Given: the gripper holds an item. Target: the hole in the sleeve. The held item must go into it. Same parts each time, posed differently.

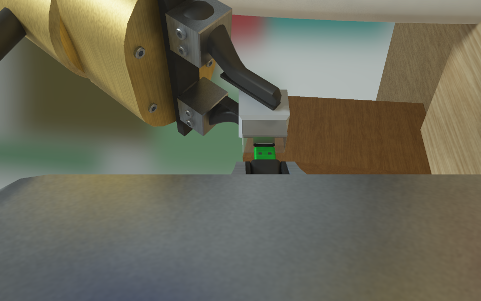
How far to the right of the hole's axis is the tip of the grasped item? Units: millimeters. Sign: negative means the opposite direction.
0

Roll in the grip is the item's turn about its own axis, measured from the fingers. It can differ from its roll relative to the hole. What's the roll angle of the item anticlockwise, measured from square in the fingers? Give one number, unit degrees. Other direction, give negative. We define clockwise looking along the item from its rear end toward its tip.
0

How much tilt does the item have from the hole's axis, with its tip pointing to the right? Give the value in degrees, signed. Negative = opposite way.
0
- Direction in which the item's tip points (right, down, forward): [0.00, -0.81, 0.58]

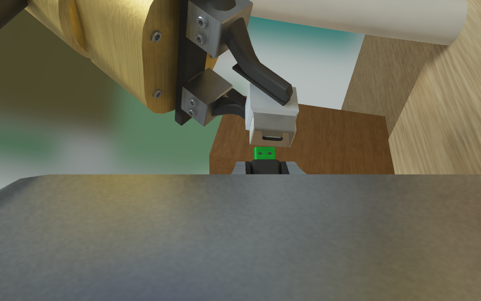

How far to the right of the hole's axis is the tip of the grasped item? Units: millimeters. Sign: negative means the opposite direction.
-3

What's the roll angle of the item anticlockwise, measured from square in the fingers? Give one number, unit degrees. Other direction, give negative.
0

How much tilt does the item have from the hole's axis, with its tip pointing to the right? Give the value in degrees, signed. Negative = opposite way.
0
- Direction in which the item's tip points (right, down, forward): [0.00, -0.82, 0.58]

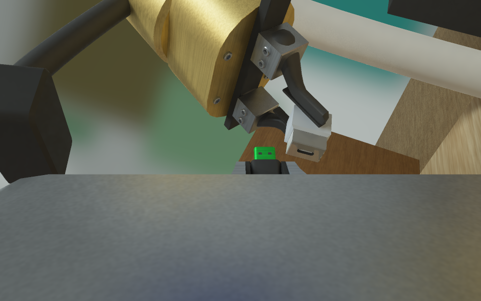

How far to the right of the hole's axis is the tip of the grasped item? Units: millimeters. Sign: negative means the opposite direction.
-18

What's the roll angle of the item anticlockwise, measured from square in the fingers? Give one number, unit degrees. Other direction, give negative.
0

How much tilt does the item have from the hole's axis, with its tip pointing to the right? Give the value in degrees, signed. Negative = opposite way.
-11
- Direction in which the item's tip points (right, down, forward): [0.00, -0.81, 0.58]

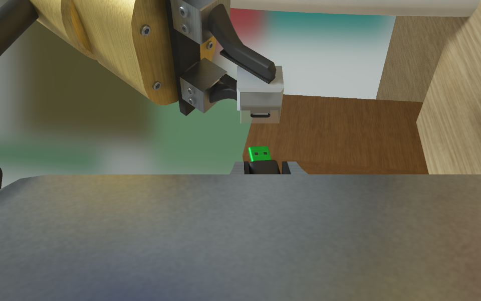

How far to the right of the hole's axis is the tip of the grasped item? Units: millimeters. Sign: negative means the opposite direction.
-1

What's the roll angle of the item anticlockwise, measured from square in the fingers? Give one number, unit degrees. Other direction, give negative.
-15

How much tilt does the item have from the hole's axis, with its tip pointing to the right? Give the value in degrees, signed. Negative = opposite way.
-10
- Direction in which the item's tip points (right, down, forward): [-0.19, -0.87, 0.46]

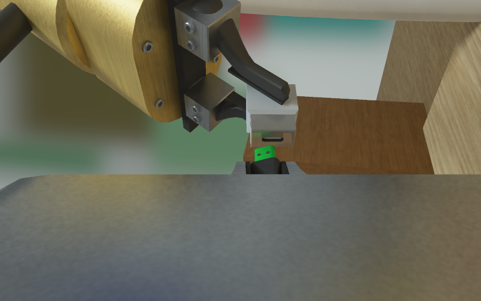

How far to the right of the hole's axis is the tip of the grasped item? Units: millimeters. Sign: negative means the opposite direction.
-3

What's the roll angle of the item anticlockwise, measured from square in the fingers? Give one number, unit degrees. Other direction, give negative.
25

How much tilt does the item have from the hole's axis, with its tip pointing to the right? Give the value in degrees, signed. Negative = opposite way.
0
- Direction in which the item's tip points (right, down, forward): [0.00, -0.81, 0.58]

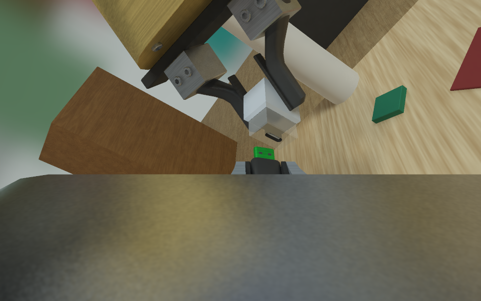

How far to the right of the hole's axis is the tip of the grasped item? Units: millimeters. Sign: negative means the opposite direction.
-4

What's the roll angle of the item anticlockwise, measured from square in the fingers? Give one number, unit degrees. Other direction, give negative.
-14

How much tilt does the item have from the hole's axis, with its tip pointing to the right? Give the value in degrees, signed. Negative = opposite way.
-1
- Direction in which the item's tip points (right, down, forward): [-0.02, -0.75, 0.66]
